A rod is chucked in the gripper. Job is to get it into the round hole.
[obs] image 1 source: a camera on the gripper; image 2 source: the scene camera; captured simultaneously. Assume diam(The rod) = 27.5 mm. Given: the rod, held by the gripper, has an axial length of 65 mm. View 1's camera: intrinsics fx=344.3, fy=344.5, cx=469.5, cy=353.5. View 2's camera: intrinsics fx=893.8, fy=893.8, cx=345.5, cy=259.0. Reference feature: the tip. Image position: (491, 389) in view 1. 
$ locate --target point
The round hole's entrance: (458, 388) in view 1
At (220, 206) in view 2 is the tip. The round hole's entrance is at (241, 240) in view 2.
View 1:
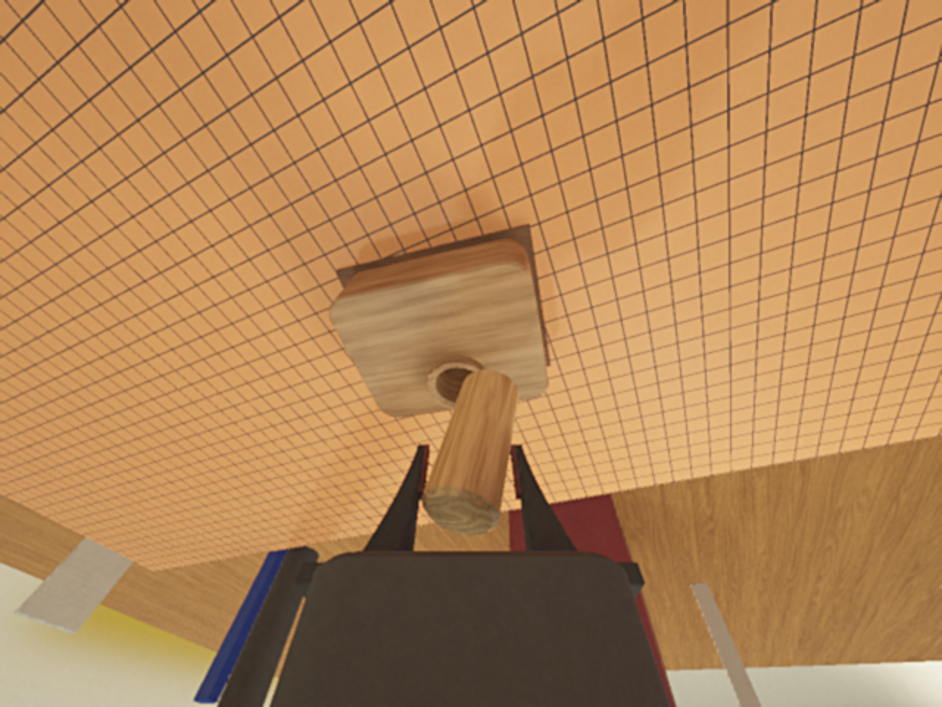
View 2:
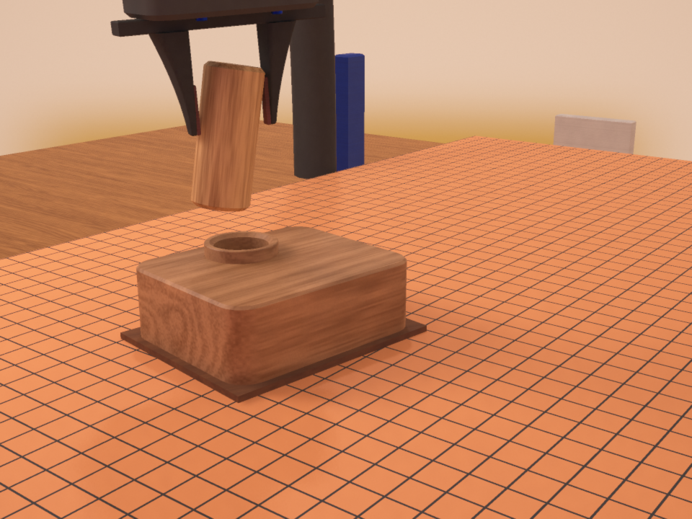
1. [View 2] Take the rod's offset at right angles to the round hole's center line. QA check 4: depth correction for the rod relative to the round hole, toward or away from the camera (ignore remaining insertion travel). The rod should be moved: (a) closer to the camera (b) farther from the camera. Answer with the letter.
b
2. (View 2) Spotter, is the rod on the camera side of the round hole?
Yes
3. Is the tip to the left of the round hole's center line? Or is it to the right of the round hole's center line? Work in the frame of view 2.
Left
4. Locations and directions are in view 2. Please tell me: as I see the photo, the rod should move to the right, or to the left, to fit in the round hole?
To the right
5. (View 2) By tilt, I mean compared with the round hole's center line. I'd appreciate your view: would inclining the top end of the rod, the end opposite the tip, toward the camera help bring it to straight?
Yes
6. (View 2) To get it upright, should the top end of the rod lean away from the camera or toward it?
toward
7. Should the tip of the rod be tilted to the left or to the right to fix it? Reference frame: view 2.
The tip should be tilted to the right.
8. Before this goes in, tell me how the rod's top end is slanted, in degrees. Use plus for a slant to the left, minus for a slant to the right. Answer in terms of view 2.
-8.2°
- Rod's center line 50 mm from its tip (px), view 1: (468, 478)
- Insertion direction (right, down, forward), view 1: [0.06, -0.58, 0.81]
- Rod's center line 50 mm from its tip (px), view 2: (231, 97)
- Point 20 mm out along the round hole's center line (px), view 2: (239, 202)
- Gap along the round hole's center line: 24.7 mm
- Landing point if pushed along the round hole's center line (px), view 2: (222, 257)
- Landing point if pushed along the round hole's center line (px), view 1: (491, 359)
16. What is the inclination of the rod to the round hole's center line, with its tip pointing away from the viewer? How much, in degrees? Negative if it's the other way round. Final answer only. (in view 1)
-1.1
